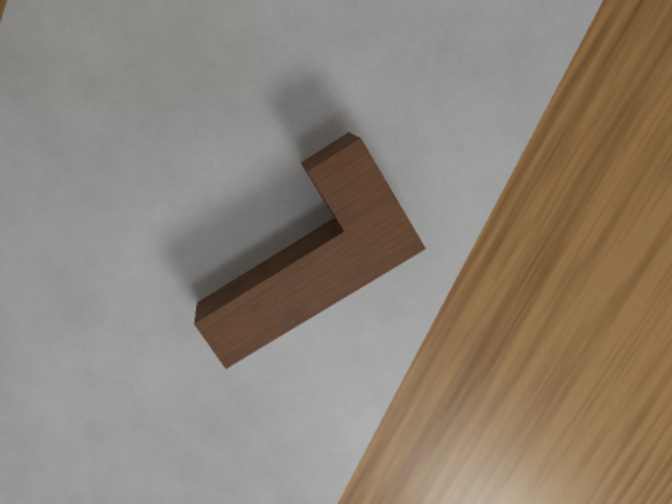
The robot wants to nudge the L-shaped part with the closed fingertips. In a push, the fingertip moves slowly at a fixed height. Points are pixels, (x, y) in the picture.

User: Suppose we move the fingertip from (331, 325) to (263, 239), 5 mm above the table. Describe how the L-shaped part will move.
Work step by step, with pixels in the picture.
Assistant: In the picture, it goes mostly up.
The center of mass is at (314, 255). Projected to the push's height, it's at (311, 250).
The push's line passes left of the center of mass.
Pushing up, left of the center of mass, turns it clockwise.
Answer: It slides, and turns clockwise by about 40° (seen from above).
